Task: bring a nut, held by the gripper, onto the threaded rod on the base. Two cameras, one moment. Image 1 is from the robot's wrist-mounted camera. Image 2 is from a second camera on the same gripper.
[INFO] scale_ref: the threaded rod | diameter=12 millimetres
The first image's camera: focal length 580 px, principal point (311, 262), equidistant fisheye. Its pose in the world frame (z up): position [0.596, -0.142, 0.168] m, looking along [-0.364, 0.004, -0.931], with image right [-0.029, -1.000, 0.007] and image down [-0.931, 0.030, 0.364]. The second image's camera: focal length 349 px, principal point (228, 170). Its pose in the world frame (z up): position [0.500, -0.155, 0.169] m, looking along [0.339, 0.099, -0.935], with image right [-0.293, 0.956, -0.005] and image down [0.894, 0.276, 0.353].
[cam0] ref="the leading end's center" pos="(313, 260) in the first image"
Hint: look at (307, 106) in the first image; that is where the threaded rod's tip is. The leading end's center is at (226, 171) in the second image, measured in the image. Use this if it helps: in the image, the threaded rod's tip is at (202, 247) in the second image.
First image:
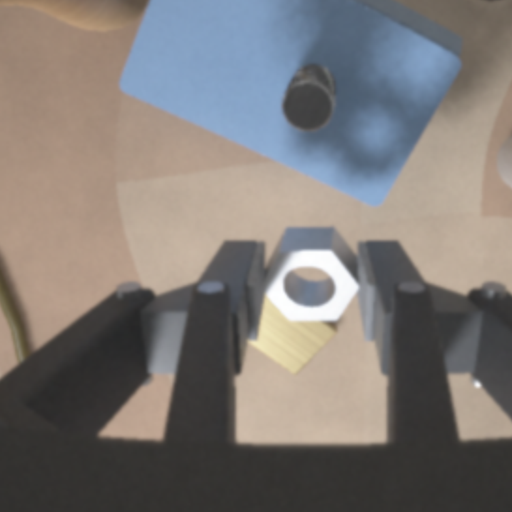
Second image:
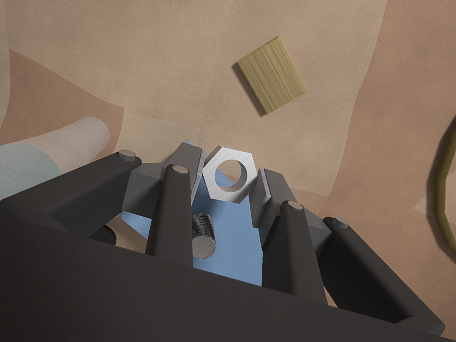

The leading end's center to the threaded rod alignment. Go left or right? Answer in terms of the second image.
left
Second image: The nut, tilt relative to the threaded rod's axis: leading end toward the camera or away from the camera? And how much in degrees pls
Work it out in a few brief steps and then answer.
Leading end at (226, 171)
10 mm back along its center line: (231, 175)
If it were straight, that would be at (228, 178)
The difference has a component of 2.5 px toward the camera
At about 2.61 px/mm, that's 2.5 / 2.61 = 1.0 mm
Its back end leans asin(1.0 / 10) = 6° that way, so its leading end points away from the camera
=> away, 6°
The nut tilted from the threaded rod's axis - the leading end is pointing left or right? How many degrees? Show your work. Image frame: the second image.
Leading end at (226, 171)
10 mm back along its center line: (231, 175)
If it were straight, that would be at (228, 178)
The difference has a component of 2.9 px right
At about 2.72 px/mm, that's 2.9 / 2.72 = 1.1 mm
Its back end leans asin(1.1 / 10) = 6° that way, so its leading end points left
=> left, 6°
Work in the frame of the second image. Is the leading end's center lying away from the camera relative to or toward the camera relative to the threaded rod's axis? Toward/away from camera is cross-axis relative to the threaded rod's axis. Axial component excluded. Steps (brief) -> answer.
The second image: leading end at (226, 171), threaded rod at (202, 247)
The first image: leading end at (313, 260), threaded rod at (307, 106)
Let g be the gap along the axis, d the offset away from the second image's camera, and s the offset to the right in the second image
s ≈ 13.9 mm
In the second image it looks -28.6 mm out along the axis: 0.46 g + 0.88 d - 0.09 s = -28.6
In the first image it looks 34.5 mm out along the axis: 0.23 g - 0.75 d + 0.62 s = 34.5
Solving: g = 4.1 mm, d = -33.2 mm
=> toward
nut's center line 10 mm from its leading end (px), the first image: (309, 286)
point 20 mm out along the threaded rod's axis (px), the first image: (301, 130)
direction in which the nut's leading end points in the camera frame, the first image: [0.11, -0.59, 0.80]
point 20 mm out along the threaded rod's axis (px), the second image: (203, 272)
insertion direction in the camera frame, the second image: [-0.09, -0.26, 0.96]
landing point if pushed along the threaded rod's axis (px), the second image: (225, 169)
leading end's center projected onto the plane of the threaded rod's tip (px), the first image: (314, 252)
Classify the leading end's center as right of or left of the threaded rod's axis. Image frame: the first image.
right
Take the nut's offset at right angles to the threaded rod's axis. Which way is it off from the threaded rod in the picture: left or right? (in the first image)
Right
